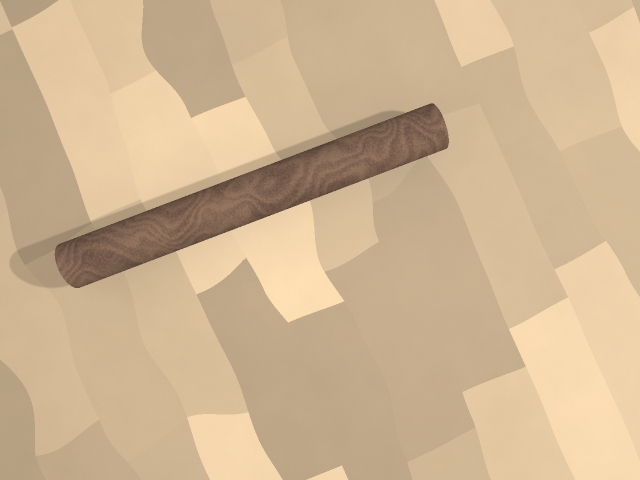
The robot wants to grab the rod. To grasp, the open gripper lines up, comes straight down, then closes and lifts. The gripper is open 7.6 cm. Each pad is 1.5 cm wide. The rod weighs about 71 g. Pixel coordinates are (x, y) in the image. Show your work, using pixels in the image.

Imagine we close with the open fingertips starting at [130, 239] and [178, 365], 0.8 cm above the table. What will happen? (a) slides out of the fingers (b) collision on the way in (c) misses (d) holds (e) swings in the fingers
Way in: a finger hits the rod at [103, 242].
Answer: b
